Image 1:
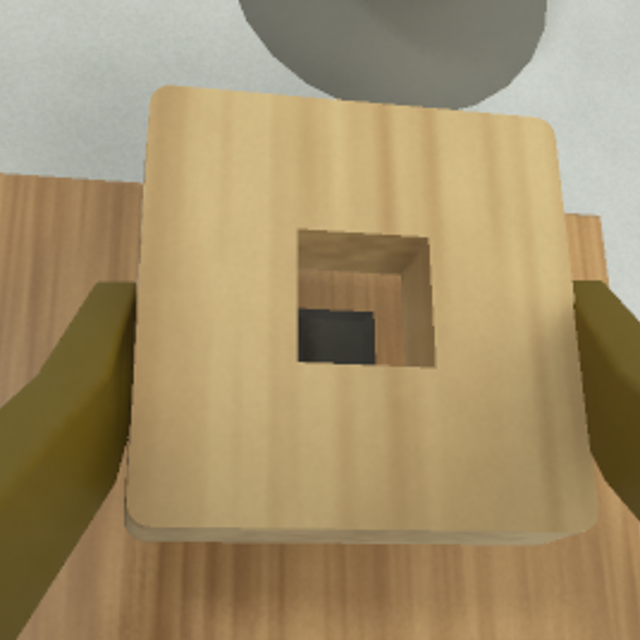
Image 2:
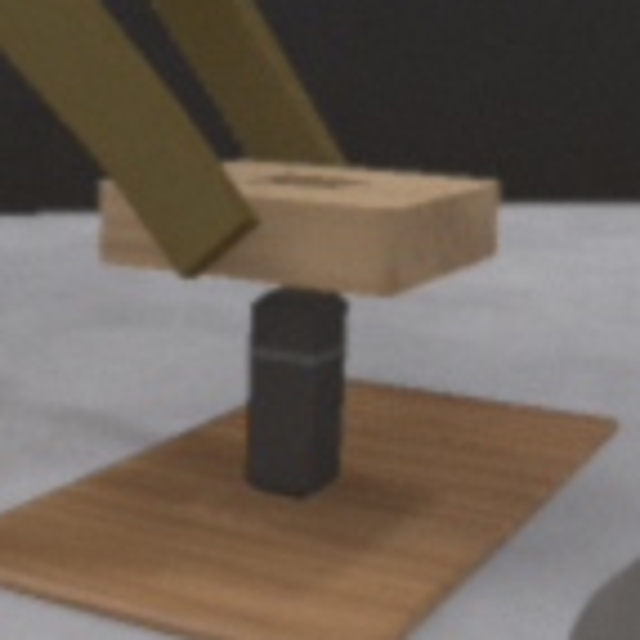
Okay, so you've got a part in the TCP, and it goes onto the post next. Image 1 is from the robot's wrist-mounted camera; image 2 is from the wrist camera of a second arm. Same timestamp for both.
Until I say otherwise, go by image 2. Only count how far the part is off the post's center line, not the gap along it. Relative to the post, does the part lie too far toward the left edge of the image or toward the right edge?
It lies too far toward the right edge.
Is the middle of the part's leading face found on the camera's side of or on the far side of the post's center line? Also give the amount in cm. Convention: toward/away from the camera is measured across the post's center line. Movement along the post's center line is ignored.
0.0 cm
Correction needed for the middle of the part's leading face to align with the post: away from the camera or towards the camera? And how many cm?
0.0 cm
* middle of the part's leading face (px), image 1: (342, 331)
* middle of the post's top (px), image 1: (333, 350)
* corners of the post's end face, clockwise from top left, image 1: (301, 318), (363, 321), (364, 382), (302, 380)
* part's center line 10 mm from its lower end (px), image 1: (360, 304)
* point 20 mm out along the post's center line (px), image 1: (370, 297)
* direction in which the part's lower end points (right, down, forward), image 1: [-0.19, 0.39, 0.90]
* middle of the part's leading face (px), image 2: (306, 258)
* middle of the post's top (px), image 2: (300, 289)
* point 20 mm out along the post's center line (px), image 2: (304, 166)
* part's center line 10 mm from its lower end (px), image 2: (308, 196)
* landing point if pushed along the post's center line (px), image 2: (305, 290)
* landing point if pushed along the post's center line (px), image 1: (333, 343)
